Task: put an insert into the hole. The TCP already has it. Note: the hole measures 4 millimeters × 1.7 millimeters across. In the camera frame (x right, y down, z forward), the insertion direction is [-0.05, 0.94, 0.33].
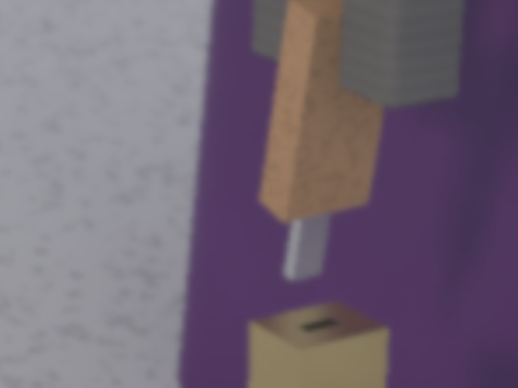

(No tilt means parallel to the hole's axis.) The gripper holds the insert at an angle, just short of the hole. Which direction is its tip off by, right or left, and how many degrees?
Left, 6 degrees

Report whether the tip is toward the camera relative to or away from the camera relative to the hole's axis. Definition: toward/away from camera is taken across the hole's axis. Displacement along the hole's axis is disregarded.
away

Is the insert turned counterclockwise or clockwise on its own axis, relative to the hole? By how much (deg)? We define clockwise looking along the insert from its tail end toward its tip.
Can't tell exactly from this view: somewhere between 21° clockwise and 26° counterclockwise. A closer look or another angle would help.

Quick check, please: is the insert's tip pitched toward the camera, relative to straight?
No

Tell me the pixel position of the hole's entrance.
(319, 324)

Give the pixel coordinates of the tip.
(302, 274)

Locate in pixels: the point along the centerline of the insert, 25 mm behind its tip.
(336, 65)

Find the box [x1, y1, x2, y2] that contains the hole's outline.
[298, 318, 340, 331]

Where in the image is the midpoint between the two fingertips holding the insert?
(352, 73)

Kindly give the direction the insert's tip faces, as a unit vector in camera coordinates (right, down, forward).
[-0.15, 0.85, 0.51]

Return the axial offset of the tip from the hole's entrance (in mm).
1 mm

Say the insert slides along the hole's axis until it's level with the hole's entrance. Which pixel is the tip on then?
(302, 284)

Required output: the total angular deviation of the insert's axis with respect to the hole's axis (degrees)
13°
